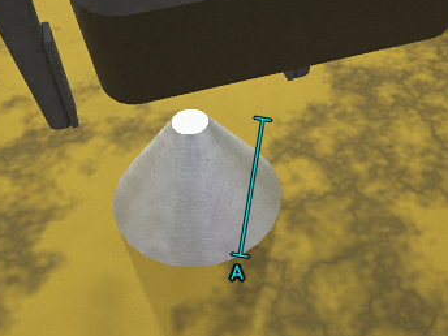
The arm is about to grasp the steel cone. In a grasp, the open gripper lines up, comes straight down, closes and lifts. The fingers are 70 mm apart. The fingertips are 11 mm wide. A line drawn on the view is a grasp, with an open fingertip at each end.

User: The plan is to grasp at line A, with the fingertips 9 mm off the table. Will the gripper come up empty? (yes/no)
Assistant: yes
